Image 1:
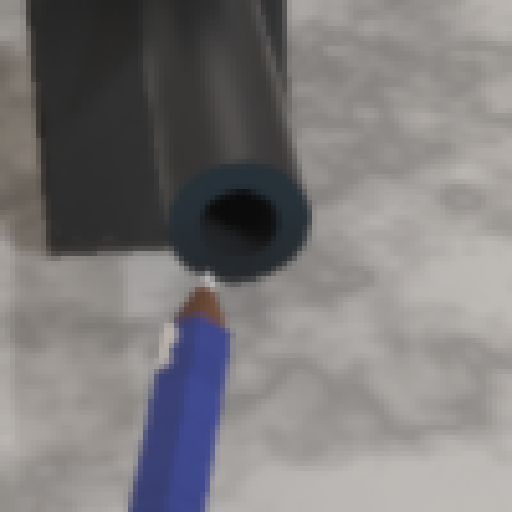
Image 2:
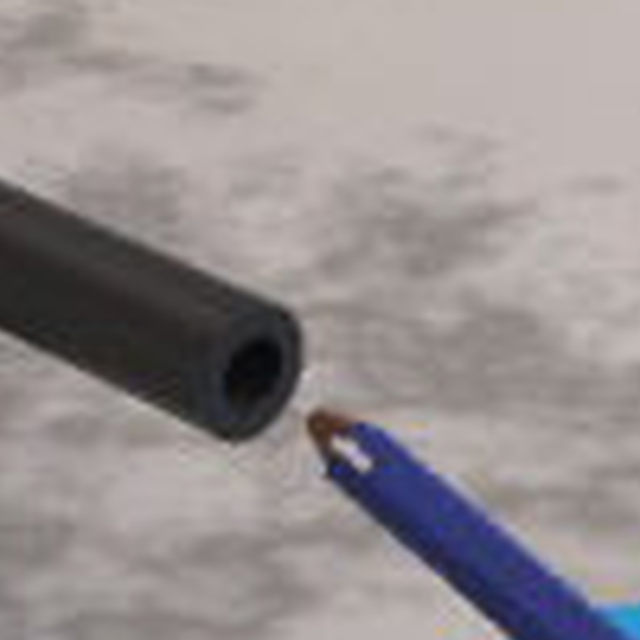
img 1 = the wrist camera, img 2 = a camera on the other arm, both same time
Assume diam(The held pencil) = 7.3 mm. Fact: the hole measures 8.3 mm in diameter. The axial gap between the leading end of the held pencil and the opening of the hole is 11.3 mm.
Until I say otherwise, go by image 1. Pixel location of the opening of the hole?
(238, 223)

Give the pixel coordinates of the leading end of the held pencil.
(207, 277)

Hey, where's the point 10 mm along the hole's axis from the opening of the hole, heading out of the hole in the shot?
(249, 282)

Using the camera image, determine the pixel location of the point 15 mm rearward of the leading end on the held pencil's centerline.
(189, 387)

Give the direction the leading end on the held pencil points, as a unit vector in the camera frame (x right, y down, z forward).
[0.19, -0.65, 0.73]

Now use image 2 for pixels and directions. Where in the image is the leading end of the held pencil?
(302, 407)

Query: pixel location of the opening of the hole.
(252, 373)

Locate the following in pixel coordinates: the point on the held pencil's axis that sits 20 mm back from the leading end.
(419, 508)

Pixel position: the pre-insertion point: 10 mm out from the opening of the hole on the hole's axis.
(322, 406)

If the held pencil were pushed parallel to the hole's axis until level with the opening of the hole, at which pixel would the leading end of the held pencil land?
(222, 370)

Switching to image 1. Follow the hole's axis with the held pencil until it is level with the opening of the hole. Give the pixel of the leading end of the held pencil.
(197, 210)

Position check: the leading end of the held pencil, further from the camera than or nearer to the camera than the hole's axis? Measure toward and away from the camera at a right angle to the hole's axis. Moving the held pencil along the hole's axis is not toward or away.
nearer

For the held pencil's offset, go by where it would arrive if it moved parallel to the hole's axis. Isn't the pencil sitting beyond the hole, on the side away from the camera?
No

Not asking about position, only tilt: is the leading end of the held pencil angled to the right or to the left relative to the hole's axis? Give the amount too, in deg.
right, 12.1°

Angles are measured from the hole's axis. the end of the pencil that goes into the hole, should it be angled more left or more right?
left

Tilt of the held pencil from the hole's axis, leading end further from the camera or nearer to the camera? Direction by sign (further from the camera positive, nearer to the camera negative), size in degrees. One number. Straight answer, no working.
-3.3

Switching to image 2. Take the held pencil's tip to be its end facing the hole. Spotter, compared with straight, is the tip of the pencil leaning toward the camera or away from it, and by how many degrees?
Away from the camera, 6.4°
